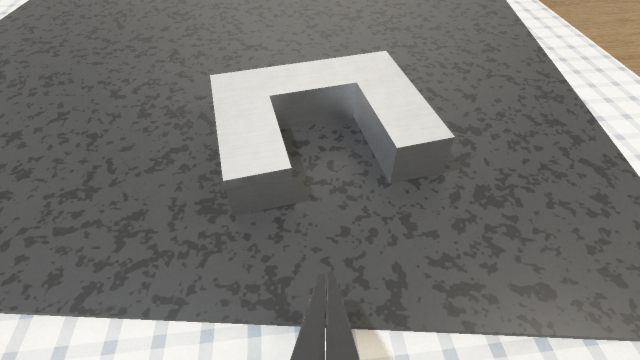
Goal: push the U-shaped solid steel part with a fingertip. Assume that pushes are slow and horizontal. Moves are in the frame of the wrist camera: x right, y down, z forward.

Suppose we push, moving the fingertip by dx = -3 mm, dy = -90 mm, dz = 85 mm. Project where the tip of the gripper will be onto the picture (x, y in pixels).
[318, 85]

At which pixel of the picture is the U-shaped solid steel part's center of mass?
[317, 114]

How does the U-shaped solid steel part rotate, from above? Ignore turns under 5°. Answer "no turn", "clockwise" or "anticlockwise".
no turn
